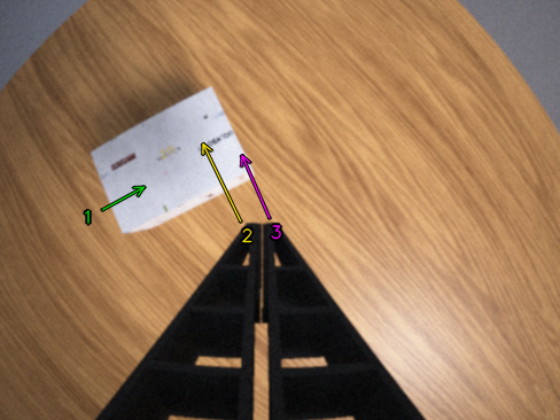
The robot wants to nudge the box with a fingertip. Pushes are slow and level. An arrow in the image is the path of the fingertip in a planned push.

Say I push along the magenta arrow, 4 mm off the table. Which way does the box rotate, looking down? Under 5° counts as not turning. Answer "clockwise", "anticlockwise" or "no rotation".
anticlockwise
